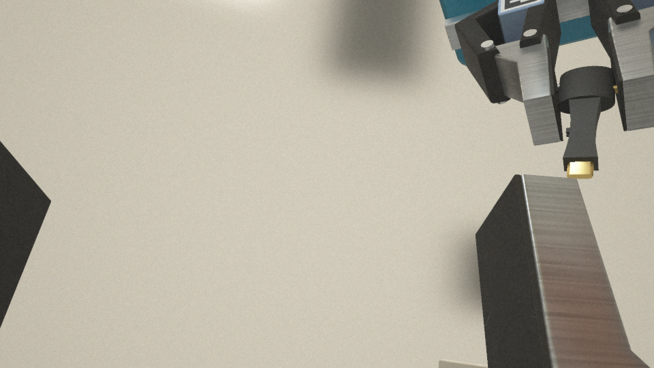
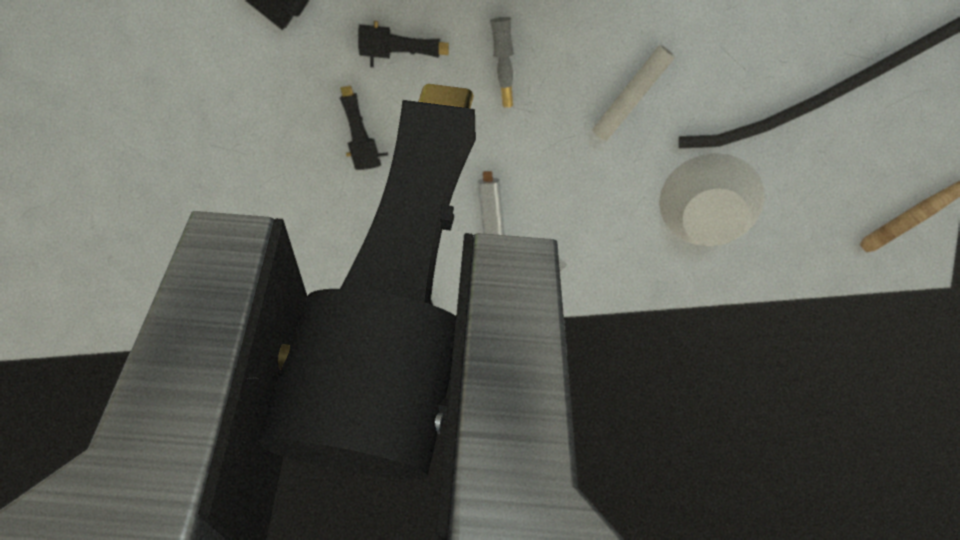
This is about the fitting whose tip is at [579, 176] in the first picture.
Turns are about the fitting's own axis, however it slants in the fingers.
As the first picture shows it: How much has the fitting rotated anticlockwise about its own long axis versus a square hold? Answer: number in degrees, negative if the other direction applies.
-3
